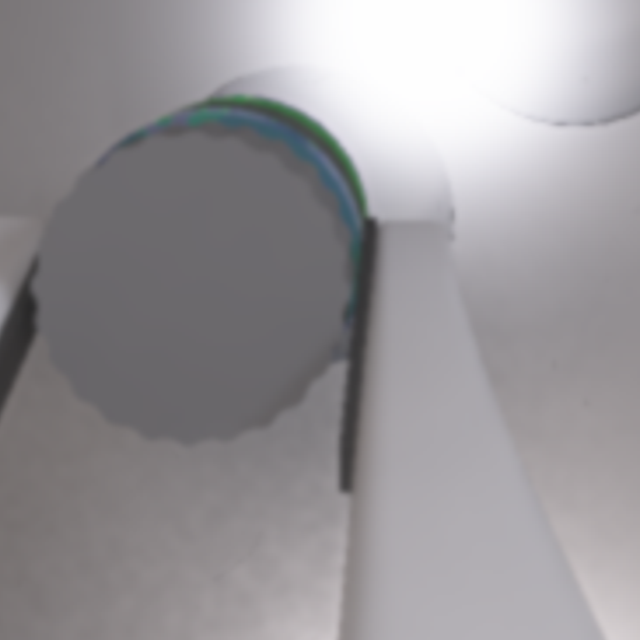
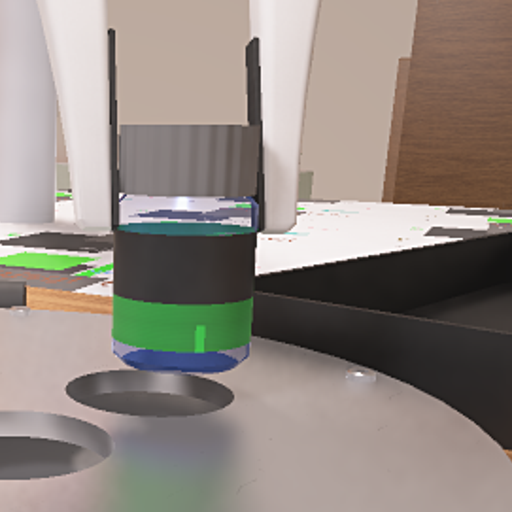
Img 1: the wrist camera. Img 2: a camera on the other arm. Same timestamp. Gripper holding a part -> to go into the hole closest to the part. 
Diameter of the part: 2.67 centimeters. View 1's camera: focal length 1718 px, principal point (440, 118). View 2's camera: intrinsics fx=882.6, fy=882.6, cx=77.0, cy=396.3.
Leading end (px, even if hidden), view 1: (243, 220)
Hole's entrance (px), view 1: (302, 216)
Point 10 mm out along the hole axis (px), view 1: (294, 227)
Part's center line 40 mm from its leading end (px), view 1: (197, 281)
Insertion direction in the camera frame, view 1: [-0.01, -0.06, 1.00]
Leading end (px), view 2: (179, 360)
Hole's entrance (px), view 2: (149, 391)
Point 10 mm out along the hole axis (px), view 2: (151, 341)
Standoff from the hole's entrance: 6.2 mm
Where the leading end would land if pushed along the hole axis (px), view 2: (177, 390)
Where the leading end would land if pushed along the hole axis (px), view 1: (249, 213)

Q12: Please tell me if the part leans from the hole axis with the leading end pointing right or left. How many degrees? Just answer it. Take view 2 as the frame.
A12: Right, 1°

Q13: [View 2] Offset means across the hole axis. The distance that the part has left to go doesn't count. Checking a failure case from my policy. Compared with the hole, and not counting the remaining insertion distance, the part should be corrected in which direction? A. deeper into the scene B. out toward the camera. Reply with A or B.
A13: B

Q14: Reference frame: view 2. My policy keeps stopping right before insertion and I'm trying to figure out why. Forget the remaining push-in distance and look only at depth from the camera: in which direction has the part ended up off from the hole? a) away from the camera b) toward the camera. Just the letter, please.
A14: a

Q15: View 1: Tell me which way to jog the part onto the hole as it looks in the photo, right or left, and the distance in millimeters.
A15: Right, 5.7 millimeters

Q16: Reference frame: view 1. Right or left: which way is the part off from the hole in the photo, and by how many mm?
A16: Left, 5.7 mm
